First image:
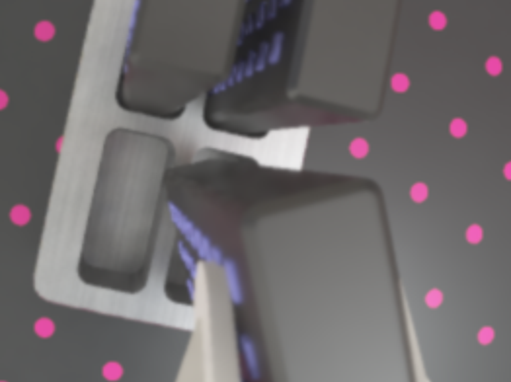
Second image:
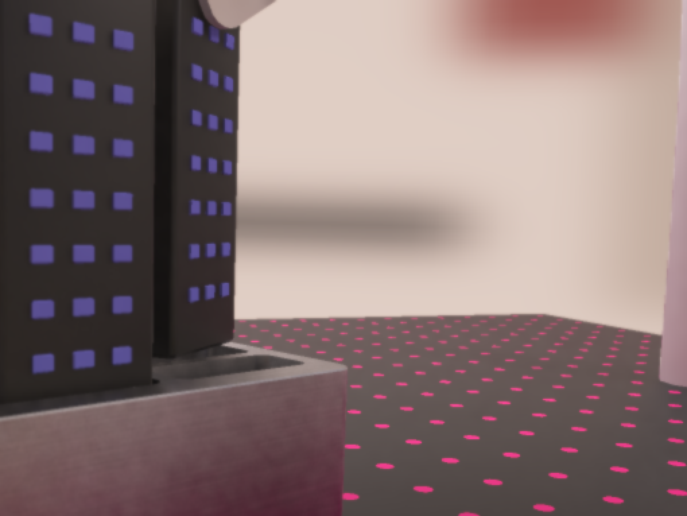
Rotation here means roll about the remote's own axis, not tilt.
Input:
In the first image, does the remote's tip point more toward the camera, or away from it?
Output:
Away
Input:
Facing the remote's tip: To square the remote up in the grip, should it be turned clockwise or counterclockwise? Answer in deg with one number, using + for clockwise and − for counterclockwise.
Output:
-13
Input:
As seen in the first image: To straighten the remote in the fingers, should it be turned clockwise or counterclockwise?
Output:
Clockwise
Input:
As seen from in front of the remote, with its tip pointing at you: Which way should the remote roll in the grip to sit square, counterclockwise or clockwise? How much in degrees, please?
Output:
Counterclockwise, 13 degrees
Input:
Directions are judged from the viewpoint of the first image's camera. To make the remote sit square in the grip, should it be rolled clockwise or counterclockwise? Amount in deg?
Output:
Clockwise, 13 degrees
